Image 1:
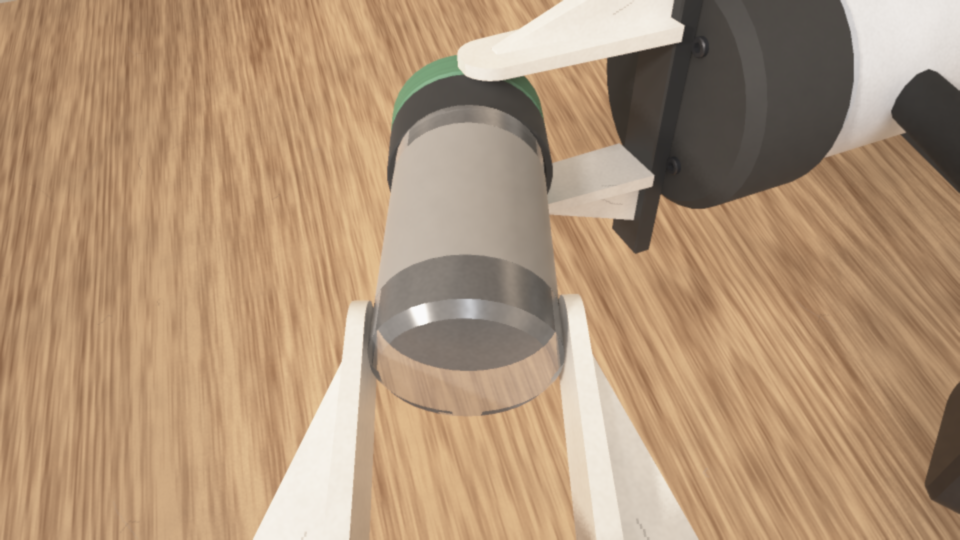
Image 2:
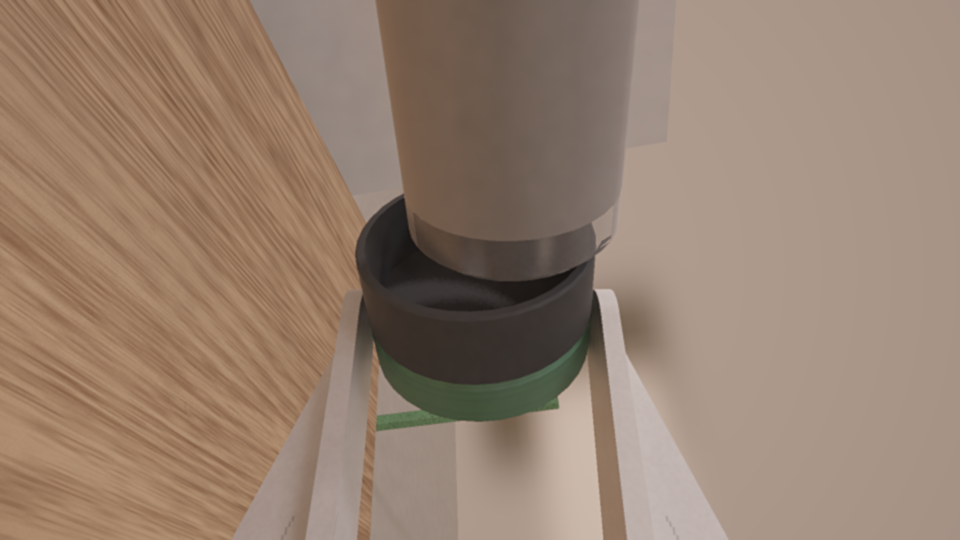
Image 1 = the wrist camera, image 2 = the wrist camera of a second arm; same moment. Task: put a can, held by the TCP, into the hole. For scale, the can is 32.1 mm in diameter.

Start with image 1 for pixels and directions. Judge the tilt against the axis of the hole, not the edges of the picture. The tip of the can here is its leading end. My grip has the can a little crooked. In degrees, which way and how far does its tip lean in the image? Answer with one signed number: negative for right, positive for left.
-2°
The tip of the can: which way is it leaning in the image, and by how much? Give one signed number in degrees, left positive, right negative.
-2°
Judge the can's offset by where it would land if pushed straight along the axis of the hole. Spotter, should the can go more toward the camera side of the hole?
No
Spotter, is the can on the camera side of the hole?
Yes
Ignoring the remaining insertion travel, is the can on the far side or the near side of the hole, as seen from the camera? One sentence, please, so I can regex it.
It is on the near side.
